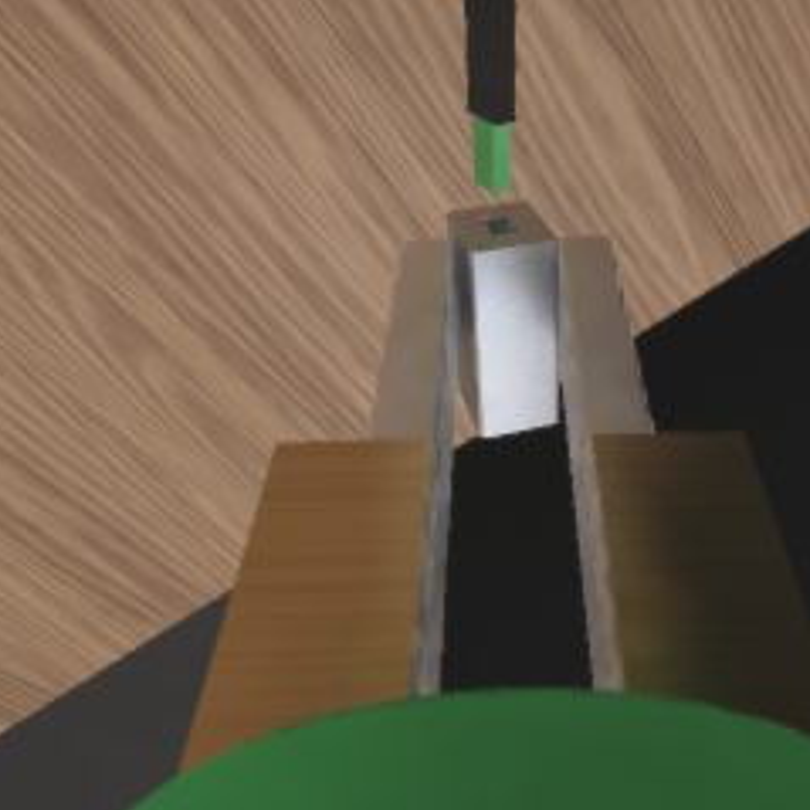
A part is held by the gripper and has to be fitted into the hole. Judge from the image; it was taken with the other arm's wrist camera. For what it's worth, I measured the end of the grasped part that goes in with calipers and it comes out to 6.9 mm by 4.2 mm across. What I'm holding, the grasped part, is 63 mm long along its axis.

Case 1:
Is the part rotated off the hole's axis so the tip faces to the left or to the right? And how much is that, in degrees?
left, 2°

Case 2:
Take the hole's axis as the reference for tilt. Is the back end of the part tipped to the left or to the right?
right

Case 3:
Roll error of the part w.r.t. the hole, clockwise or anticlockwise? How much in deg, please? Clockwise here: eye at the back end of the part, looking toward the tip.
Unclear from this view: somewhere between 3° clockwise and 44° anticlockwise. A closer look or another angle would help.

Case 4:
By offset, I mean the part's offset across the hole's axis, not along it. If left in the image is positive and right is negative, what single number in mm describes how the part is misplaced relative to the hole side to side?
+1 mm

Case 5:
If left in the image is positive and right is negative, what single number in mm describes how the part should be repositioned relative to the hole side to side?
-1 mm

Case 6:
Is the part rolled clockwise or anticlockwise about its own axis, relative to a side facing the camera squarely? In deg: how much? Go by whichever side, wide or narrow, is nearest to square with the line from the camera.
Can't tell exactly from this view: probably between 3° anticlockwise and 50° anticlockwise. I'd look again from closer, or from another side.
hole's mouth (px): [499, 225]
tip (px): [492, 186]
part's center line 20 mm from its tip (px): [490, 91]
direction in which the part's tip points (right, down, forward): [0.00, 0.86, 0.52]
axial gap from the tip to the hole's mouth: 7 mm
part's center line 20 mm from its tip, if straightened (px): [487, 90]
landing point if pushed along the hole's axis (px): [493, 219]
